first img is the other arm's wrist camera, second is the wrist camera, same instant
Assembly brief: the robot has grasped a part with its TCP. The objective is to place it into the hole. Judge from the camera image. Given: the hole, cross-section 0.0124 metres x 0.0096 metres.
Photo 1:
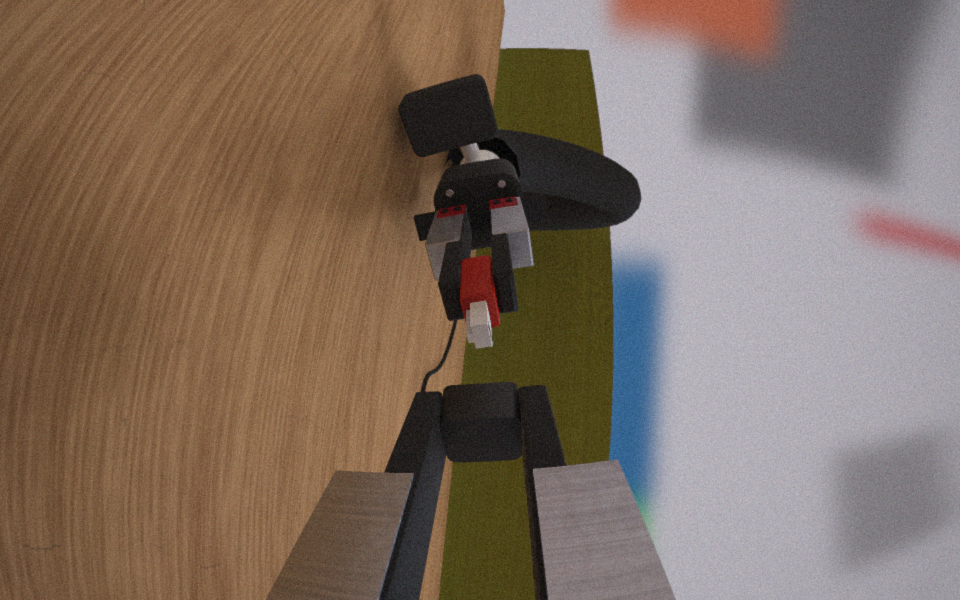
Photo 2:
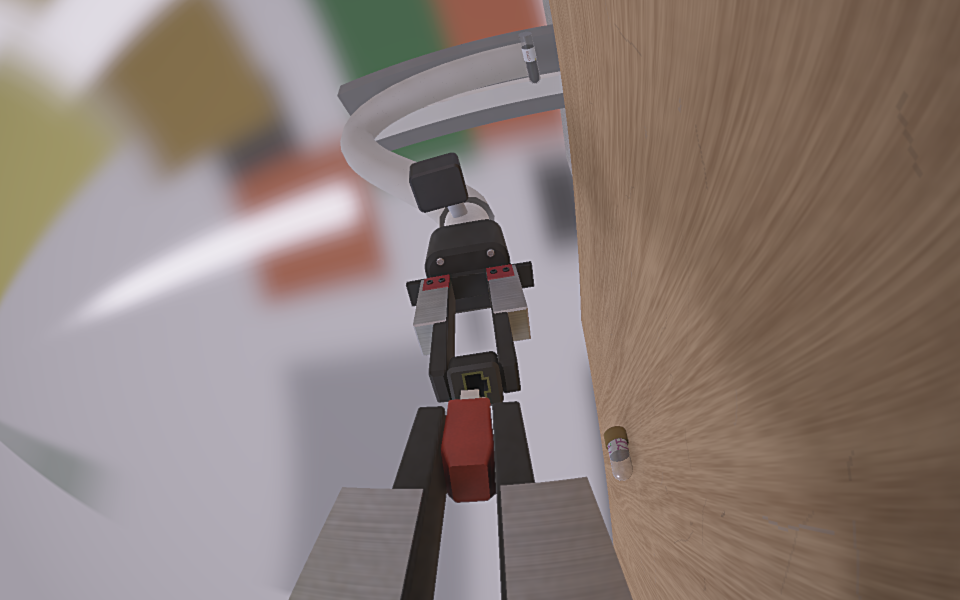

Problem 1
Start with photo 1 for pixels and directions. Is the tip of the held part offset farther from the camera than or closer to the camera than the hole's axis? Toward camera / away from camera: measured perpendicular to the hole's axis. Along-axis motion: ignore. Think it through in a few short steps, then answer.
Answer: Photo 1: tip at [481, 336], hole at [483, 401]
Photo 2: tip at [471, 403], hole at [474, 386]
Let g be the gap along the axis, d the offset away from photo 1's camera, and s the offset to the right in photo 1
s ≈ -0.7 mm
In photo 1 it looks 24.3 mm out along the axis: 0.73 g - 0.68 d = 24.3
In photo 2 it looks 6.6 mm out along the axis: 0.42 g + 0.87 d + 0.27 s = 6.6
Solving: g = 28.0 mm, d = -5.7 mm
Answer: Closer

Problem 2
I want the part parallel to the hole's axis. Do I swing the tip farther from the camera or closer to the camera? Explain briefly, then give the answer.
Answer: Tip at [481, 336]
50 mm back along its center line: [478, 269]
If it were straight, that would be at [482, 273]
The difference has a component of 3.9 px closer to the camera
At about 1.82 px/mm, that's 3.9 / 1.82 = 2.1 mm
Its tail end leans asin(2.1 / 50) = 2° that way, so its tip points farther from the camera
Answer: Closer

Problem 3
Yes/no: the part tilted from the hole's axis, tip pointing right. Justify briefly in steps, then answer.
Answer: Tip at [481, 336]
50 mm back along its center line: [478, 269]
If it were straight, that would be at [482, 273]
The difference has a component of 3.3 px left
At about 2.07 px/mm, that's 3.3 / 2.07 = 1.6 mm
Its tail end leans asin(1.6 / 50) = 2° that way, so its tip points right
Answer: Yes

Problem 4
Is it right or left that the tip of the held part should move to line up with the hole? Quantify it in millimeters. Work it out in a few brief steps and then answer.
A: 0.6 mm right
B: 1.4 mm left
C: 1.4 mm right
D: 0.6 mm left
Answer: Tip at [481, 336], hole at [483, 401]
Gap along the axis ≈ 27.9 mm
Pushed straight in, it lands at [481, 389]
Its miss has a component of 2.0 px left
Scale that way ≈ 3.08 px/mm
Offset = 2.0 / 3.08 = 0.6 mm
Answer: A

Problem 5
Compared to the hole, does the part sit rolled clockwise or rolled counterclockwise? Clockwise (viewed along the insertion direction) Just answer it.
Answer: Clockwise
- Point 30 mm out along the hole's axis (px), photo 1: [483, 344]
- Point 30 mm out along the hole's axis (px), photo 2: [473, 419]
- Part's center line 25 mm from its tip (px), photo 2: [470, 435]
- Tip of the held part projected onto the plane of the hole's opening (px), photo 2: [472, 375]
